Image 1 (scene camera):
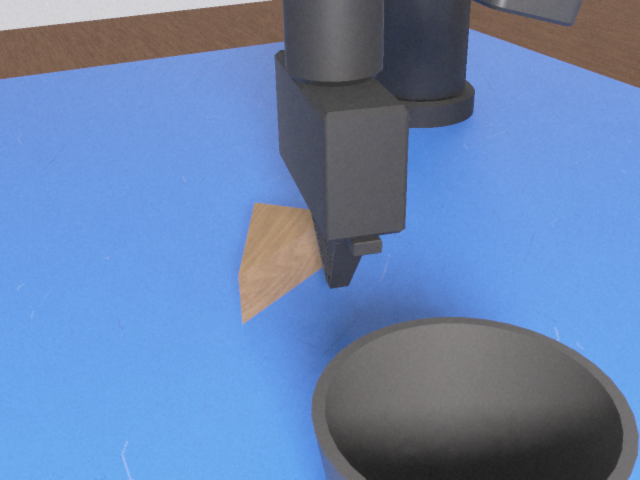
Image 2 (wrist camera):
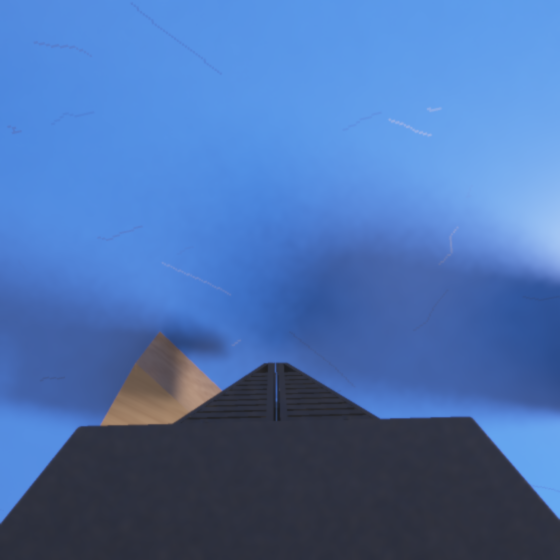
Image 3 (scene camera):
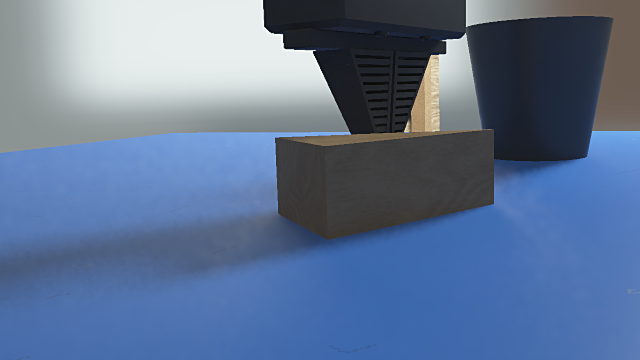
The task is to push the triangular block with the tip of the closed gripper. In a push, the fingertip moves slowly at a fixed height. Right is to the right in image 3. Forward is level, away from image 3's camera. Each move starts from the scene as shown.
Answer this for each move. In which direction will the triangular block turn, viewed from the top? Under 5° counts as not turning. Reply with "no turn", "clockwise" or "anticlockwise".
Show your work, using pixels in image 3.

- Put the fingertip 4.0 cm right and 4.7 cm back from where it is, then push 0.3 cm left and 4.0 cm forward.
Center of mass: (369, 177)
Path: (514, 170) to (477, 158)
Looking along the push, its line passes 4.7 cm right of the center of mass.
Pushing on the right turns it counterclockwise.
Answer: anticlockwise

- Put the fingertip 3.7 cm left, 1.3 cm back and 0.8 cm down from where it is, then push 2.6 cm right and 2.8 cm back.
Center of mass: (369, 177)
Path: (285, 188) to (358, 198)
The line of the push goes through the center of mass.
The fingertip meets that side 40° from head-on, so it slides along it, and the force ends up right of the center of mass.
That turns it counterclockwise.
Answer: anticlockwise

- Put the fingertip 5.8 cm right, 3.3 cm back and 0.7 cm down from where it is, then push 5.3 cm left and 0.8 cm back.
Center of mass: (369, 177)
Path: (554, 185) to (405, 194)
Looking along the push, its line passes 0.1 cm right of the center of mass.
The fingertip meets that side 60° from head-on, so it slides along it, and the force ends up right of the center of mass.
That turns it counterclockwise.
Answer: anticlockwise

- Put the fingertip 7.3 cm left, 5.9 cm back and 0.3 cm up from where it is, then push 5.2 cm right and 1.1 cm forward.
Center of mass: (369, 177)
Path: (158, 177) to (326, 167)
The line of the push goes through the center of mass.
That leaves almost no lever to turn it.
Answer: no turn
